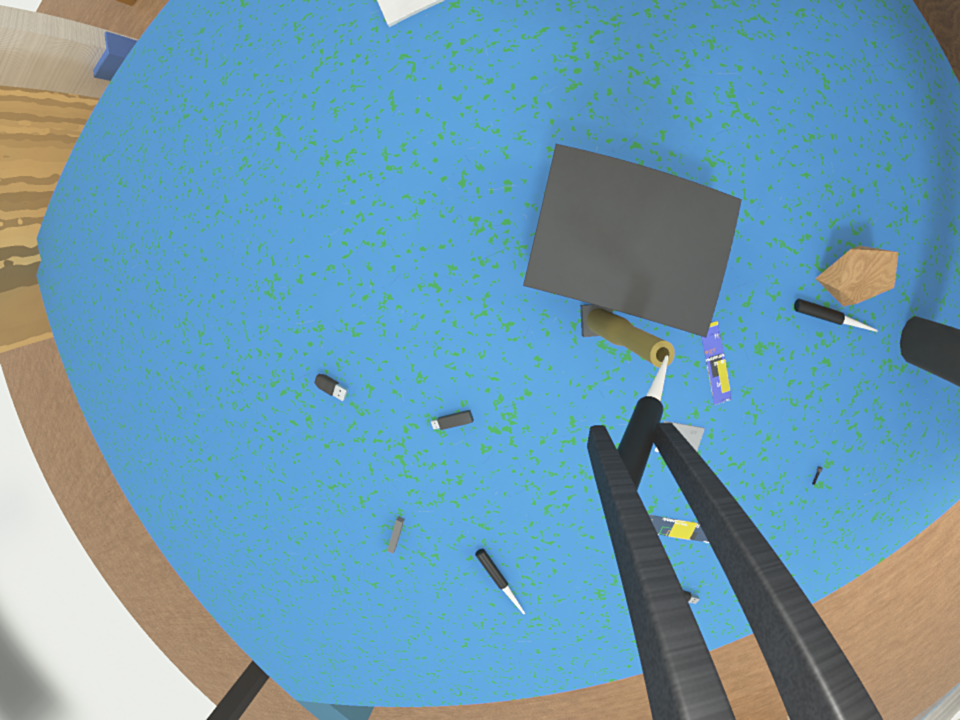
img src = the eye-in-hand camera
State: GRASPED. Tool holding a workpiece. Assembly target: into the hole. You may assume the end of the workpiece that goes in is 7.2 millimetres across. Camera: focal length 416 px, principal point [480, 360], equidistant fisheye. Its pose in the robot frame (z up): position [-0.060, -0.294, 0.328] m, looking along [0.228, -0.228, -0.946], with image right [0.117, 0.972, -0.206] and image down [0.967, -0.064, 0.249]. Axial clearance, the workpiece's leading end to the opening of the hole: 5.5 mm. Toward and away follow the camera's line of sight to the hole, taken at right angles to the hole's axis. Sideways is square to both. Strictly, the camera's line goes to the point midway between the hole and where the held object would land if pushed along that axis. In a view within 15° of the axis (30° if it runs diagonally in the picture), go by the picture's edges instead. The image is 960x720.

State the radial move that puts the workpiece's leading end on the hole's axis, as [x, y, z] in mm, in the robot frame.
[0.1, 0.1, 0.0]

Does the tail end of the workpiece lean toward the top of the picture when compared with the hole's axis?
No

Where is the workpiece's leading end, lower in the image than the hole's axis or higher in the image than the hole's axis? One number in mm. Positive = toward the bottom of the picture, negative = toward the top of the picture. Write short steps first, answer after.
Leading end at [666, 356], hole at [662, 354]
Gap along the axis ≈ 5.5 mm
Pushed straight in, it lands at [662, 354]
Its miss has a component of 0.0 px toward the top of the picture
Scale that way ≈ 1.94 px/mm
Offset = 0.0 / 1.94 = 0.0 mm
Answer: 0.0

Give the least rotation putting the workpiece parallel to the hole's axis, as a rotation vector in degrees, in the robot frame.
[-33, -10, 2]

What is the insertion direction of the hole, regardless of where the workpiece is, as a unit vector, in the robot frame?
[-0.01, -0.21, -0.98]

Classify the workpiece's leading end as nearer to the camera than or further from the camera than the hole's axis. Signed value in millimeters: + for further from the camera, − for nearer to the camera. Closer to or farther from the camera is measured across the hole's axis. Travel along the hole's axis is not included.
-0.2

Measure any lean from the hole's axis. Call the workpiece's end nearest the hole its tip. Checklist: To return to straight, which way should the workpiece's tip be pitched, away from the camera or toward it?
The tip should be pitched 24° toward the camera.

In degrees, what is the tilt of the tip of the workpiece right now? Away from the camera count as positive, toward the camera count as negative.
+24°

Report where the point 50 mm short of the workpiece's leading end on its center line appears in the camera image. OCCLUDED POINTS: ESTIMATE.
[649, 408]

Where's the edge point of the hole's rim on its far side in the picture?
[668, 357]

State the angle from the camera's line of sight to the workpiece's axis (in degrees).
25 degrees

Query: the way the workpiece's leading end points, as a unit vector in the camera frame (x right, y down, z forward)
[0.51, -0.42, 0.75]

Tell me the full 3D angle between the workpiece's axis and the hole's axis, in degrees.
34 degrees
